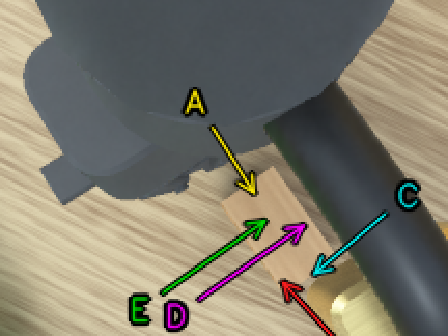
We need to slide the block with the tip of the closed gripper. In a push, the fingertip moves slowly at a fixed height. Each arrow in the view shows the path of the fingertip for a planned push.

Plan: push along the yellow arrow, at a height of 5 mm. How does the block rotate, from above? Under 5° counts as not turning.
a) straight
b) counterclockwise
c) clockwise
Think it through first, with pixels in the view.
The push goes from [212, 127] to [253, 192].
In the view, it goes mostly down.
The center of mass is at [277, 230].
The push's line passes through the center of mass.
Pushing down, through the center of mass, slides it with almost no turn.
Answer: a
